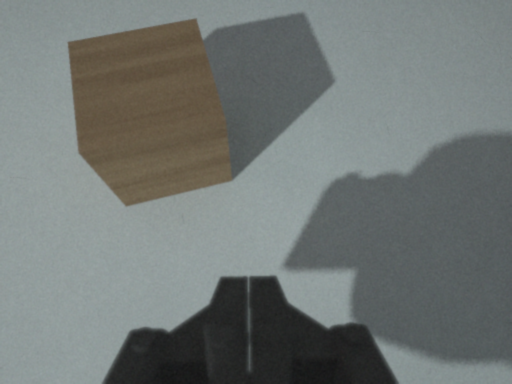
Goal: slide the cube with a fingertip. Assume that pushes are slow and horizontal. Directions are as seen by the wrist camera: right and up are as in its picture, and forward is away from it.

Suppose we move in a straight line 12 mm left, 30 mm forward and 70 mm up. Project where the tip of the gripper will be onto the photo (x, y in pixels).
[214, 60]

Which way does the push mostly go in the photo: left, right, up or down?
up

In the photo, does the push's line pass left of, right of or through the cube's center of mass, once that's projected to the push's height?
Right of it

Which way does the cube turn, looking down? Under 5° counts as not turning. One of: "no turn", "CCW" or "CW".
CCW

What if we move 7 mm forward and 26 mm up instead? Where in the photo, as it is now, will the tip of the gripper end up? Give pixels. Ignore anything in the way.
[249, 192]

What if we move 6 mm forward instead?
[248, 290]

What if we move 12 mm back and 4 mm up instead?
[247, 294]
